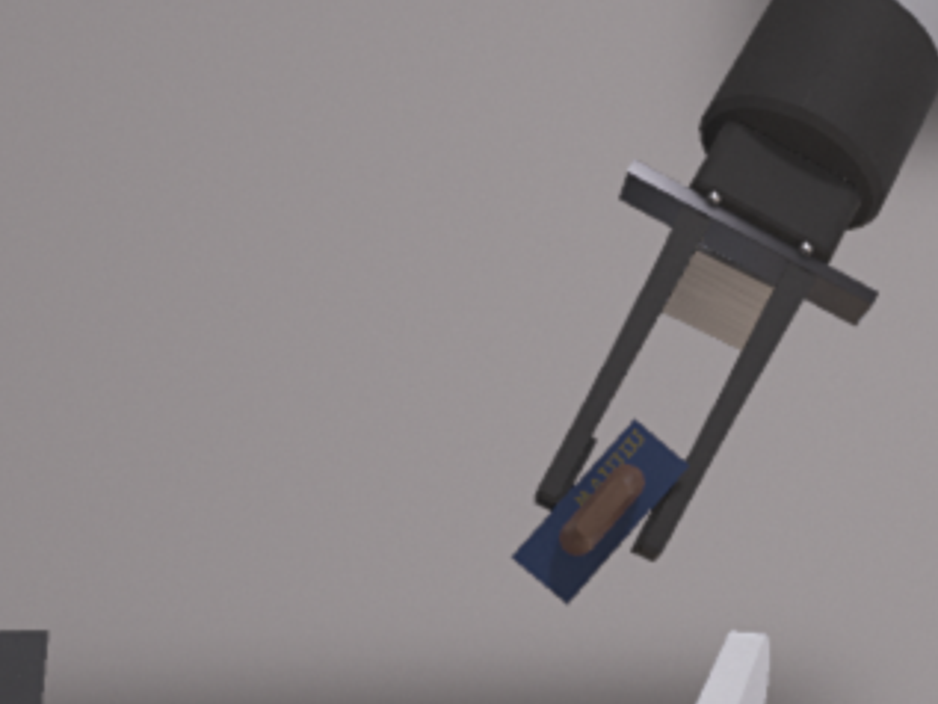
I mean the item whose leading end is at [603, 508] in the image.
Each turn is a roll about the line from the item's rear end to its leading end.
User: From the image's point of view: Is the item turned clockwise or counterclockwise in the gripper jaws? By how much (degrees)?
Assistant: clockwise, 13 deg

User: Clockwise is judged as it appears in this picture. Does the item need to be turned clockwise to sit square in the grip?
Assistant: no
